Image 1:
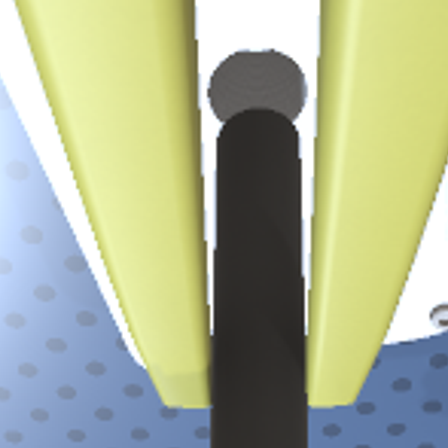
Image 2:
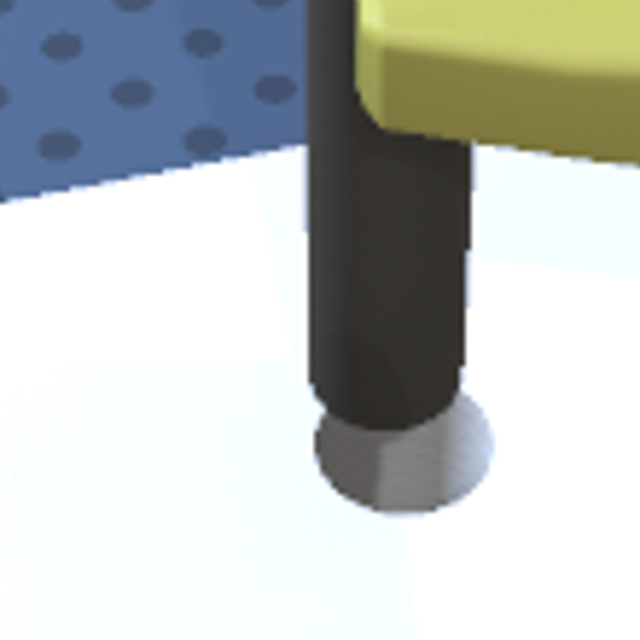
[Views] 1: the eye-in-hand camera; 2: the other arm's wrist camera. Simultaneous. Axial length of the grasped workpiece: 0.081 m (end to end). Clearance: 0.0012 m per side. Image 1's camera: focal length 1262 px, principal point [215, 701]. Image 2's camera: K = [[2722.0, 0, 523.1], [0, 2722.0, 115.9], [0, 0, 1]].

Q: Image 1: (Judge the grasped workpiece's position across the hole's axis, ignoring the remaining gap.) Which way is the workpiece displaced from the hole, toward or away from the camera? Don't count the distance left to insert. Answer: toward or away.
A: away
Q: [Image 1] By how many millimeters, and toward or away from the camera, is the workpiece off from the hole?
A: 1.6 mm away from the camera.
